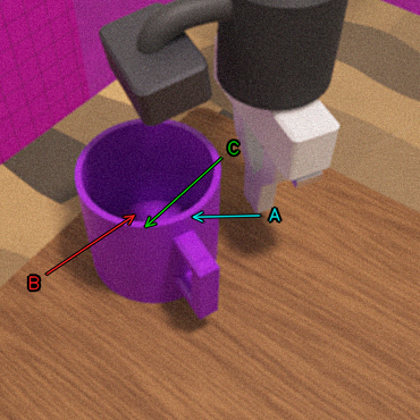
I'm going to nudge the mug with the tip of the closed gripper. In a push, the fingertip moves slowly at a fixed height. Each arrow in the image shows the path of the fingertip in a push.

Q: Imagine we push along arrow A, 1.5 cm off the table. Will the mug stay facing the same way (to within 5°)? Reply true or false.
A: false
